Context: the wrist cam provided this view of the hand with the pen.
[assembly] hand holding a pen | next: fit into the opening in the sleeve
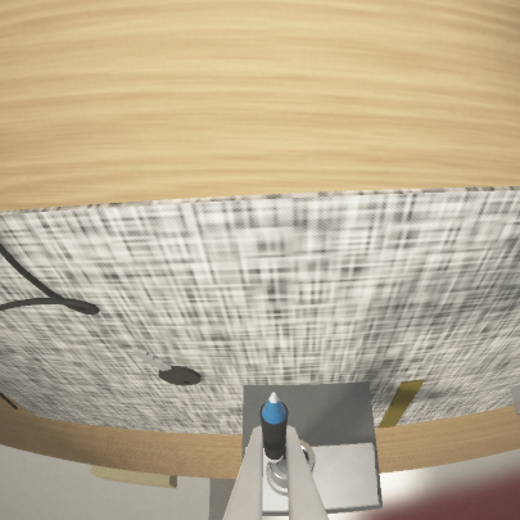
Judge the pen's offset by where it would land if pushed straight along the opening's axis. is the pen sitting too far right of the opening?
no
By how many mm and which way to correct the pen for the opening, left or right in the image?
8.1 mm right
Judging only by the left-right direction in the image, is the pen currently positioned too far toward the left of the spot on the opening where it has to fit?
Yes
